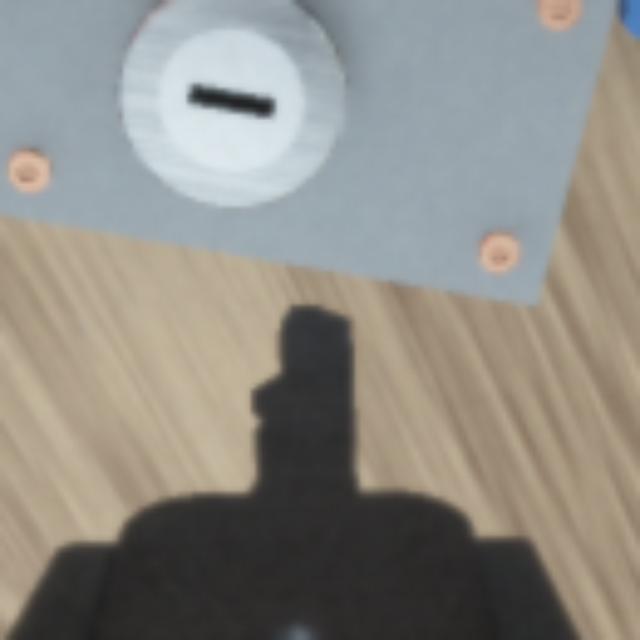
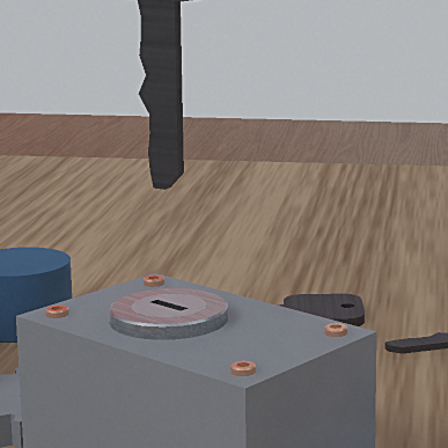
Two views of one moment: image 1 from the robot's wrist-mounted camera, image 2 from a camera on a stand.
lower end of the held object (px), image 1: (304, 315)
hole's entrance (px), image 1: (231, 101)
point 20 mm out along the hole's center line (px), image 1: (220, 166)
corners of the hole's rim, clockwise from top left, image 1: (189, 82), (276, 98), (273, 119), (186, 104)
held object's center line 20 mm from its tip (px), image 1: (301, 420)
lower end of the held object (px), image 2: (162, 187)
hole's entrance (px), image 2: (168, 305)
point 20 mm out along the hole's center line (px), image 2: (166, 204)
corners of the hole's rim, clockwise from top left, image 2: (149, 302), (157, 299), (188, 308), (180, 311)
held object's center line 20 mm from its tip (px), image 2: (159, 76)
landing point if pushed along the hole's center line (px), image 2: (165, 328)
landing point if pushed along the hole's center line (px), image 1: (307, 211)
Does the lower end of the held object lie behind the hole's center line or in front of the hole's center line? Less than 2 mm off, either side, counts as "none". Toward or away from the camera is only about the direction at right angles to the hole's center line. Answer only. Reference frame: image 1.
behind
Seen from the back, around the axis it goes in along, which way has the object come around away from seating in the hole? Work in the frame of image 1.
Counterclockwise
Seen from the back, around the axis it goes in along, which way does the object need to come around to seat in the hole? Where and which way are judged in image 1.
Clockwise
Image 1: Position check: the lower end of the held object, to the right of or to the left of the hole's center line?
right
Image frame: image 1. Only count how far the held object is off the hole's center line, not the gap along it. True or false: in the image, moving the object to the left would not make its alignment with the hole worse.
True
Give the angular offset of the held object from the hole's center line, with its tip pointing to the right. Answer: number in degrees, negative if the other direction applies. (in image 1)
0
